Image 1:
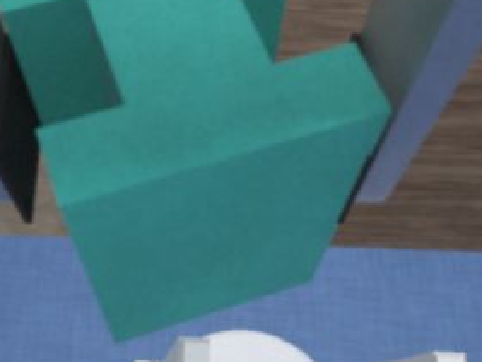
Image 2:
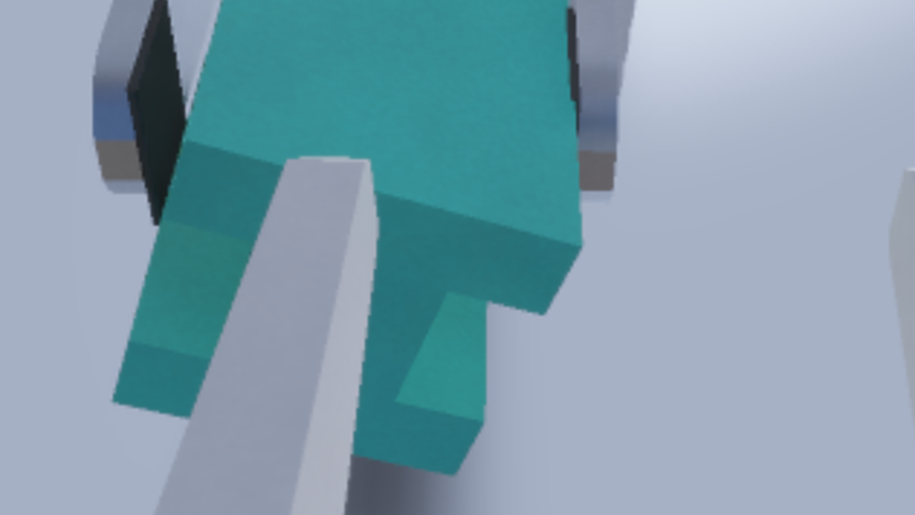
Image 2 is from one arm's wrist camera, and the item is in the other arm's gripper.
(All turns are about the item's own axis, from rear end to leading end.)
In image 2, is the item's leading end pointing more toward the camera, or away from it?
Toward
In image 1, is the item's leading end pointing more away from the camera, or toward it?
Away
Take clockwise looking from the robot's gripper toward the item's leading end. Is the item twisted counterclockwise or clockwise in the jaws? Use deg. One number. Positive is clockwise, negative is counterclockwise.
-19
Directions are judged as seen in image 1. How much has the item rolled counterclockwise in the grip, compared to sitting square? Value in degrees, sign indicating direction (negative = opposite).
19
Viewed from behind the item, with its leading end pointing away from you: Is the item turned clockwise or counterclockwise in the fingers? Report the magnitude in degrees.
19 degrees counterclockwise
